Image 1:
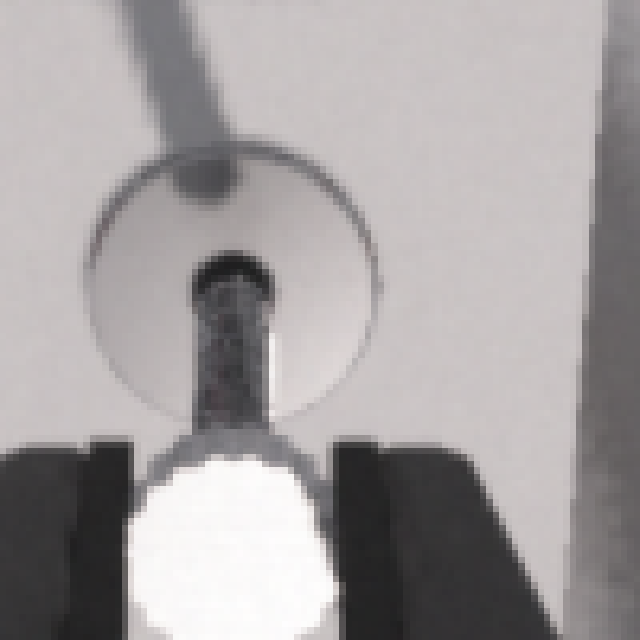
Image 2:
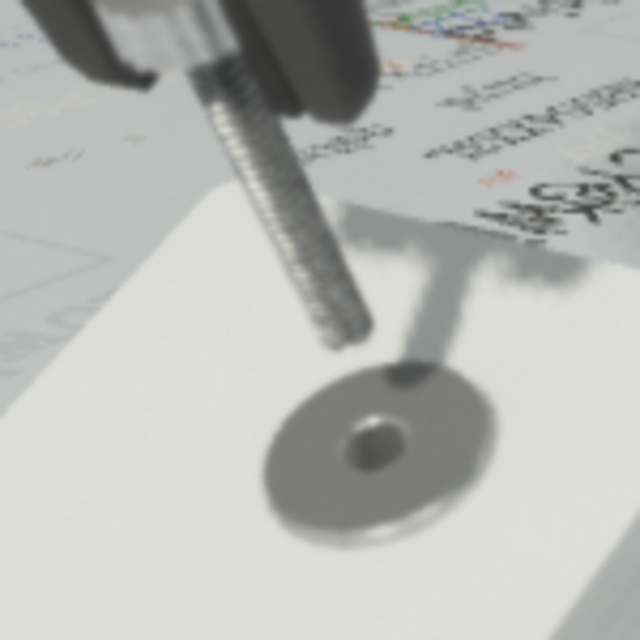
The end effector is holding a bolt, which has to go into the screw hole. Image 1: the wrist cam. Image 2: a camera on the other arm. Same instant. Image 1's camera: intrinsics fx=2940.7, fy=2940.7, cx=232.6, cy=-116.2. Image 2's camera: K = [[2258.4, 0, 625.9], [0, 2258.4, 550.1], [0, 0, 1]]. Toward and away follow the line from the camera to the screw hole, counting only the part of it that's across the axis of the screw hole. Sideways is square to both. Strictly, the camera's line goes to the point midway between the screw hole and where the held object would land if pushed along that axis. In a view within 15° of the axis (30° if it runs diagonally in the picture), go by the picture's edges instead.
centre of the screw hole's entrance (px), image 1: (232, 293)
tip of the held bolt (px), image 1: (233, 311)
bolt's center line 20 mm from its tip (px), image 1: (233, 463)
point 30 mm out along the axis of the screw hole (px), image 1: (226, 493)
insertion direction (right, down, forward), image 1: [0.01, -0.18, 0.98]
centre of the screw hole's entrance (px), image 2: (374, 444)
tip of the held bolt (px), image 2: (348, 333)
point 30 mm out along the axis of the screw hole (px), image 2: (215, 96)
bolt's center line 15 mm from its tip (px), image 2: (266, 165)
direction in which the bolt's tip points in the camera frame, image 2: [0.24, 0.62, 0.75]
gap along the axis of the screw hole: 9 mm
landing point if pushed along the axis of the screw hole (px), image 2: (389, 425)
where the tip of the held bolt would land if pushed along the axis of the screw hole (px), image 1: (234, 262)

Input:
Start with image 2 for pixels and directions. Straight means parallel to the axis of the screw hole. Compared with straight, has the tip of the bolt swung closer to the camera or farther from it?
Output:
farther

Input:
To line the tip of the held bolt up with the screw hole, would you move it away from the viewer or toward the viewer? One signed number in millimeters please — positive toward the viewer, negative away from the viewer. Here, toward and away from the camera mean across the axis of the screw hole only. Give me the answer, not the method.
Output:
1

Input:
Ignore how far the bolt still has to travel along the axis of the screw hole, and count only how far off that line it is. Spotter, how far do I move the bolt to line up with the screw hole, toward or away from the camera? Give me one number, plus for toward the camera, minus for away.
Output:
+1 mm
